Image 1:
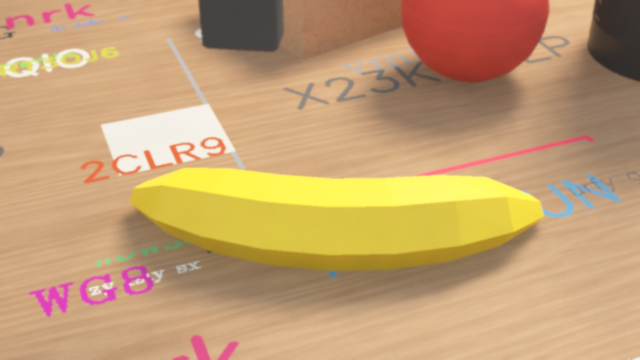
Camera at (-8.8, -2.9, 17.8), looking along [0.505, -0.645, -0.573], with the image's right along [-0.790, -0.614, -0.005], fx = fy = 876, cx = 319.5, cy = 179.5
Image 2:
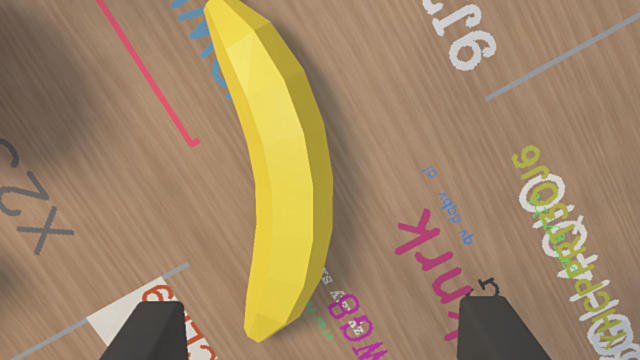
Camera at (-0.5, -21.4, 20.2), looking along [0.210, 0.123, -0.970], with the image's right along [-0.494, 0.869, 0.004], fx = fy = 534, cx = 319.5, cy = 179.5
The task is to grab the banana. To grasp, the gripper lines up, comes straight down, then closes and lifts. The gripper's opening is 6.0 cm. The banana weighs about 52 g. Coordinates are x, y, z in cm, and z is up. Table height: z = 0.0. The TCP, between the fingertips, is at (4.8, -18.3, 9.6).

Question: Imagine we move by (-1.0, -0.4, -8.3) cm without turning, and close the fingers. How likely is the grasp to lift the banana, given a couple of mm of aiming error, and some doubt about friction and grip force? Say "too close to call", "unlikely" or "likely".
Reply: too close to call

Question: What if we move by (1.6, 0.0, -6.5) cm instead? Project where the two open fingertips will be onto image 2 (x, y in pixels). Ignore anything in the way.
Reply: (210, 272) and (383, 269)

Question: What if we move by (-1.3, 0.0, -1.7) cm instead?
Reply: (227, 254) and (469, 250)
